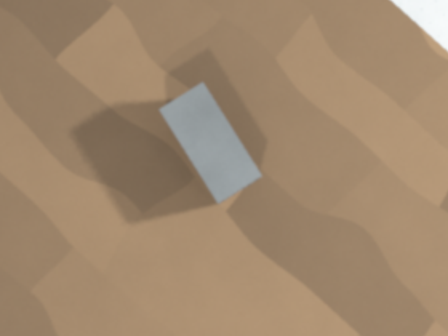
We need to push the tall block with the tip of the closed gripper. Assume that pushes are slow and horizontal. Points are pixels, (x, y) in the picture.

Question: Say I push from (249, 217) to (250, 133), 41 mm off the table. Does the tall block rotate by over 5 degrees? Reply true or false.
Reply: true

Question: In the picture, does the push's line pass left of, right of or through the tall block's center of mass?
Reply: Right of it

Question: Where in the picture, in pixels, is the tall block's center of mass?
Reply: (211, 146)

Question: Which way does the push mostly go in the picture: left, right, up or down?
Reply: up
